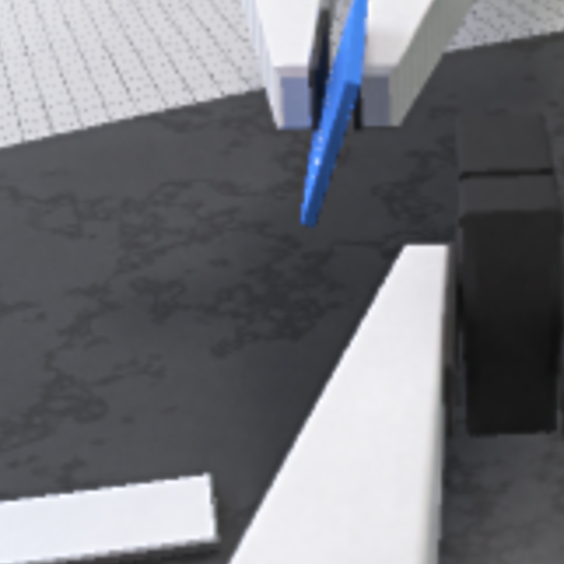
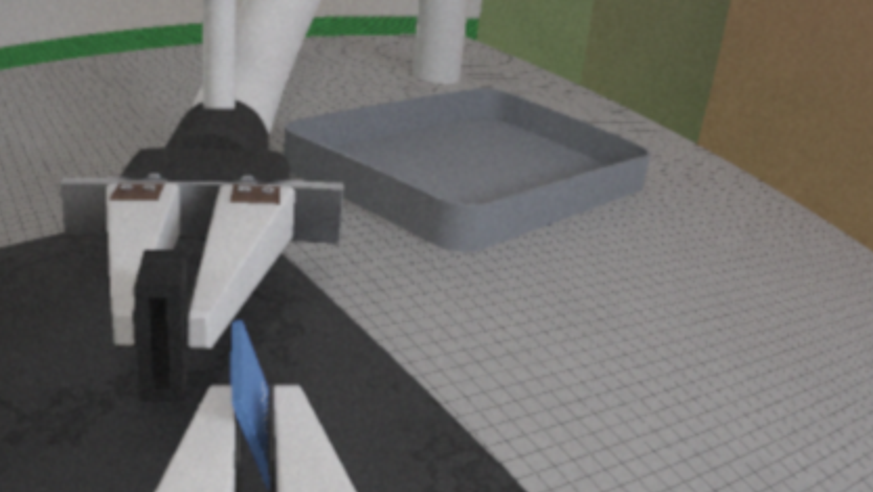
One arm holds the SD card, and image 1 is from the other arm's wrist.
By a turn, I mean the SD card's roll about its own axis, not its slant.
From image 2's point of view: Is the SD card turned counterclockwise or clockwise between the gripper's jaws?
Counterclockwise
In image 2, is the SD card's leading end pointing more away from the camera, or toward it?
Away
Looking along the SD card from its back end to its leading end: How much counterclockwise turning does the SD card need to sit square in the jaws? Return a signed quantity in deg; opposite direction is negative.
-18
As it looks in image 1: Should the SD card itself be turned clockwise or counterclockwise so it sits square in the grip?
Counterclockwise
